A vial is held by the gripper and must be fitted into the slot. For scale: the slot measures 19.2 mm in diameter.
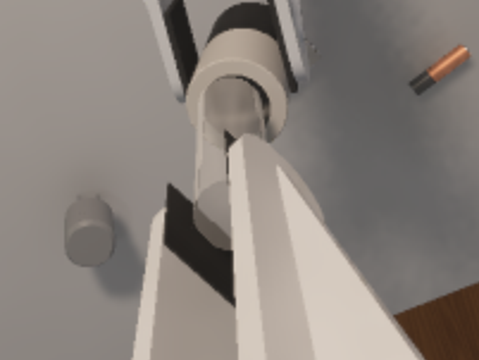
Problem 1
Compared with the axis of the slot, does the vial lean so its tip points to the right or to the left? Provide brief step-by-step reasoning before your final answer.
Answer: Tip at (229, 104)
10 mm back along its center line: (230, 122)
If it were straight, that would be at (225, 121)
The difference has a component of 5.2 px to the right
At about 3.83 px/mm, that's 5.2 / 3.83 = 1.4 mm
Its back end leans asin(1.4 / 10) = 8° that way, so its tip points to the left
So: Left
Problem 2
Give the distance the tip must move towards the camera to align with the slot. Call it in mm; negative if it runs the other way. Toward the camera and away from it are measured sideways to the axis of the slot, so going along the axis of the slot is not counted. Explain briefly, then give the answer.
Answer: Tip at (229, 104), slot at (236, 106)
Gap along the axis ≈ 1.2 mm
Pushed straight in, it lands at (230, 102)
Its miss has a component of 2.1 px nearer to the camera
Scale that way ≈ 3.26 px/mm
Offset = 2.1 / 3.26 = 0.6 mm
So: -0.6
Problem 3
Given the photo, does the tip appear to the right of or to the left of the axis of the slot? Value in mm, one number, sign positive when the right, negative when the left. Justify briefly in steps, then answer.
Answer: Tip at (229, 104), slot at (236, 106)
Gap along the axis ≈ 1.2 mm
Pushed straight in, it lands at (230, 102)
Its miss has a component of 6.4 px to the left
Scale that way ≈ 3.64 px/mm
Offset = 6.4 / 3.64 = 1.8 mm
So: -1.8
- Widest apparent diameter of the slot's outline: 70 px
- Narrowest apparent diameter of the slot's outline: 62 px
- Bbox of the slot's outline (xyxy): [202, 74, 270, 138]
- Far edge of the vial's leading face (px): (223, 129)
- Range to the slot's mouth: 21.9 cm
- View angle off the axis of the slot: 27°
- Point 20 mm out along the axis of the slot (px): (227, 142)
